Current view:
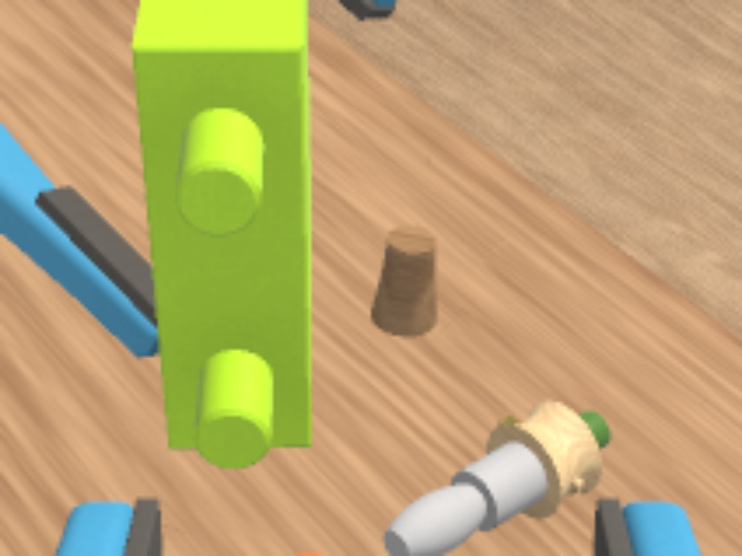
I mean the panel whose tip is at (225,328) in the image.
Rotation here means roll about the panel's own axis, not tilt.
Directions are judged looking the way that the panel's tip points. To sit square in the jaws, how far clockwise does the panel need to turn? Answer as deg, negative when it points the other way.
-32

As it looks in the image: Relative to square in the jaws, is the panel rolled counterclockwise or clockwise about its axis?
counterclockwise
